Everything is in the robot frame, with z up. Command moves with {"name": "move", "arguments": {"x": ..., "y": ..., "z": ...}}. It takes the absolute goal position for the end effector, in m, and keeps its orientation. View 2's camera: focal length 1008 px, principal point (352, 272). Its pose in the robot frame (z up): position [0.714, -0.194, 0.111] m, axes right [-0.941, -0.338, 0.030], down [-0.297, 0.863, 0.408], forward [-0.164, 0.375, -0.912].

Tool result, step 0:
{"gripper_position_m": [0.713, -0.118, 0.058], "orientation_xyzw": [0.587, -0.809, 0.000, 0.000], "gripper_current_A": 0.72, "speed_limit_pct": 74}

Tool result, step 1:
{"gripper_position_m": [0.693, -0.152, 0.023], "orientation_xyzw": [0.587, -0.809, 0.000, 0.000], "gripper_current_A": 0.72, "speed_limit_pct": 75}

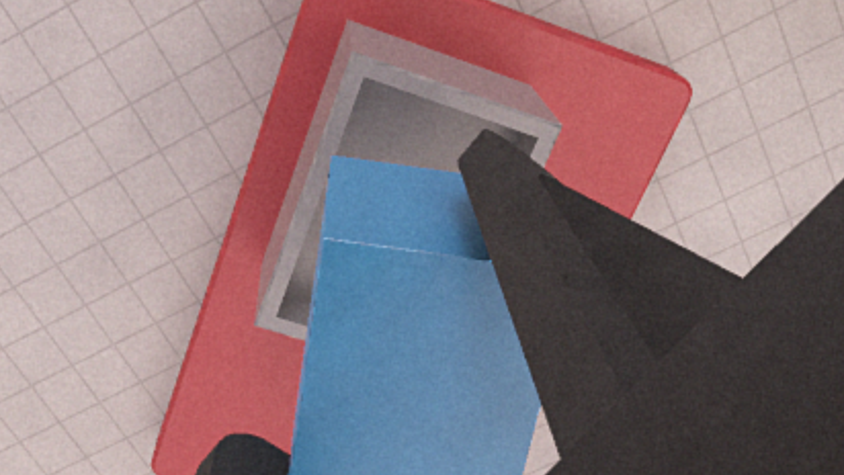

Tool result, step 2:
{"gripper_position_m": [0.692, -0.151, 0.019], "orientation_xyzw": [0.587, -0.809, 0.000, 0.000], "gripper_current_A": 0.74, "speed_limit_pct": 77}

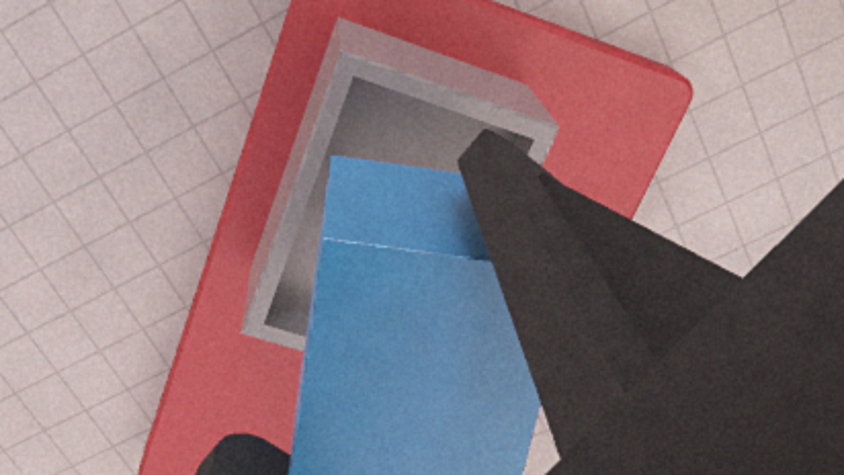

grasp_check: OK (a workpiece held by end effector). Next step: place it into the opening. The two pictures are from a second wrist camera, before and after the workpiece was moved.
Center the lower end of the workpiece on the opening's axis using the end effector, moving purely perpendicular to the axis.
{"name": "move", "arguments": {"x": 0.692, "y": -0.151, "z": 0.019}}

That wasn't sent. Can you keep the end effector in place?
{"name": "move", "arguments": {"x": 0.692, "y": -0.151, "z": 0.019}}

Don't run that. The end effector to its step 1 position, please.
{"name": "move", "arguments": {"x": 0.693, "y": -0.152, "z": 0.023}}
